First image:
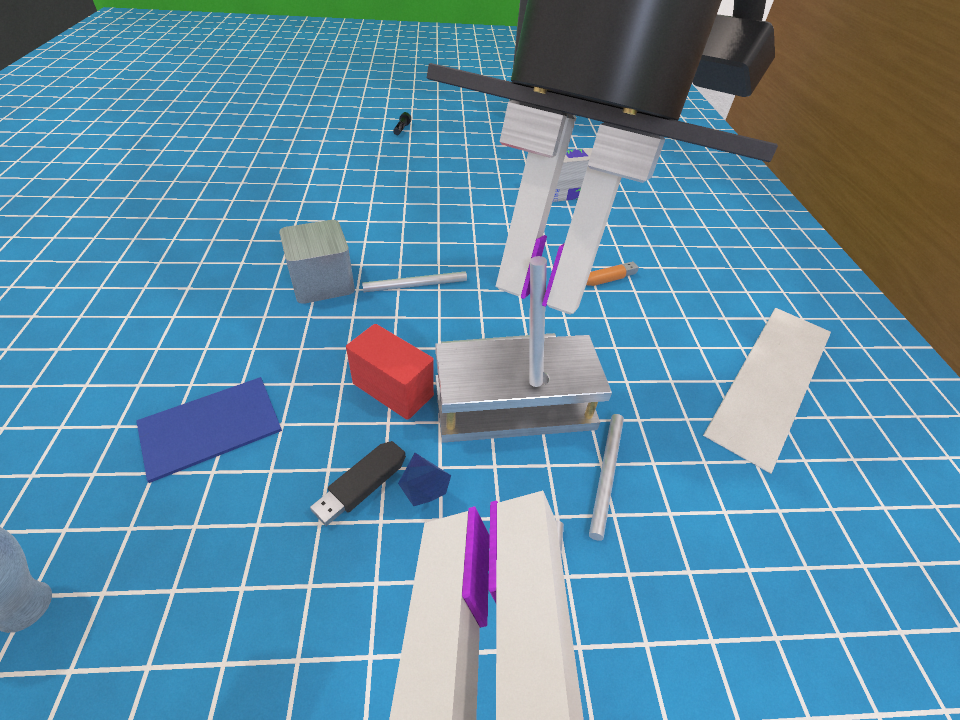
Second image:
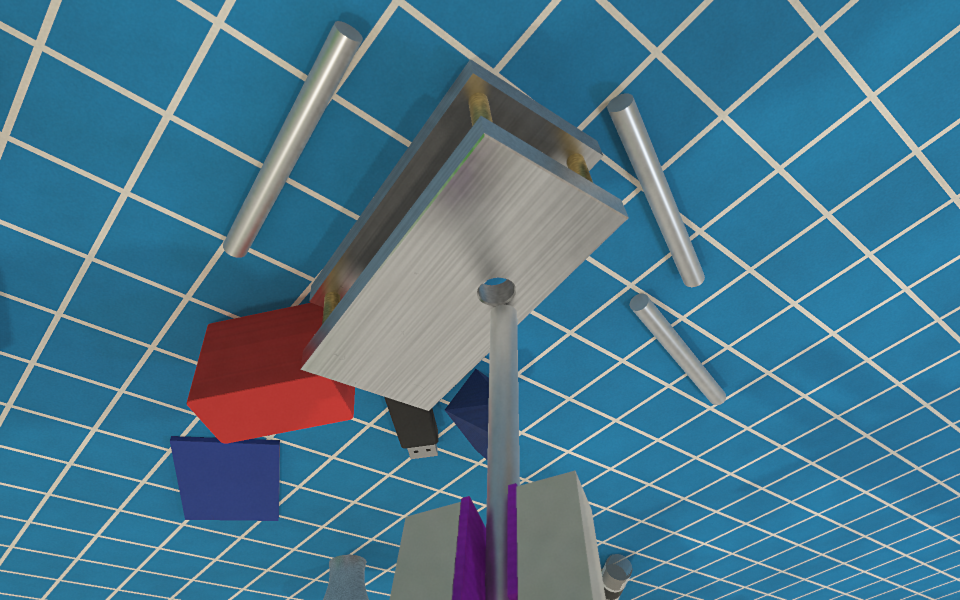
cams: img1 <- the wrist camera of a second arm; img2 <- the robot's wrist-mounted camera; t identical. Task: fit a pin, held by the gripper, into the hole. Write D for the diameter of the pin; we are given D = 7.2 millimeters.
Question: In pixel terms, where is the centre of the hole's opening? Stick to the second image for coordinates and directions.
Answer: (496, 292)
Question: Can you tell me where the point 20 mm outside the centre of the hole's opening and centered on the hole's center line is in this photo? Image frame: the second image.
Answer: (505, 349)
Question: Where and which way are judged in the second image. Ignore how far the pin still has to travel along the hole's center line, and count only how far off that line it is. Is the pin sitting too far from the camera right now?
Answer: Yes
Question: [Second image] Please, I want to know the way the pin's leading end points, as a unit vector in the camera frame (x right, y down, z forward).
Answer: [0.03, -0.75, 0.66]
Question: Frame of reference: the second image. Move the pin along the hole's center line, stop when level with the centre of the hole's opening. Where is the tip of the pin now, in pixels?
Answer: (502, 306)
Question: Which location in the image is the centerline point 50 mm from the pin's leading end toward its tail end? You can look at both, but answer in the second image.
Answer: (503, 487)
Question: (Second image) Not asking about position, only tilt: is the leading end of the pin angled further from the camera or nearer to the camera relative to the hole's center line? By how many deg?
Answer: nearer, 2°
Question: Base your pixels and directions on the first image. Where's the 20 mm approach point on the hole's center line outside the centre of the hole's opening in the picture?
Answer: (545, 352)
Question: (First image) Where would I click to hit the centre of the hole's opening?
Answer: (540, 377)
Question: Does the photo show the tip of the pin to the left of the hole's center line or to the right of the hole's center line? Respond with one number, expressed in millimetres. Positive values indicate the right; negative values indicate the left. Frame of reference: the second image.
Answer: +1
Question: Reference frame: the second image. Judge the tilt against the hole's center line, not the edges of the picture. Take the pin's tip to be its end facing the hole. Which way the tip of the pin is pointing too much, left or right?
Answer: It points too much to the right.
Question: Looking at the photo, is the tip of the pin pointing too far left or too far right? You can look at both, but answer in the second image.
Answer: It's pointing too far right.
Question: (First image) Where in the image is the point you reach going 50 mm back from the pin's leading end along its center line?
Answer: (537, 309)
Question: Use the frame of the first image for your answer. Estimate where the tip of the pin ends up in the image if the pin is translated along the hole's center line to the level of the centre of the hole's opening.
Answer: (535, 384)
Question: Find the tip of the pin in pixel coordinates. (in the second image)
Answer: (503, 313)
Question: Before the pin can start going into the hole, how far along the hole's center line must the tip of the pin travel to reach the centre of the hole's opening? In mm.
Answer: 3 mm
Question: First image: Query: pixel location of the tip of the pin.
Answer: (536, 381)
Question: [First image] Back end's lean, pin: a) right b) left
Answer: b
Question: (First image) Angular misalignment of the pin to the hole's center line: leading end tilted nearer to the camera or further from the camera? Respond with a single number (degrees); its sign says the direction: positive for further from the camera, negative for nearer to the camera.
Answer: -1
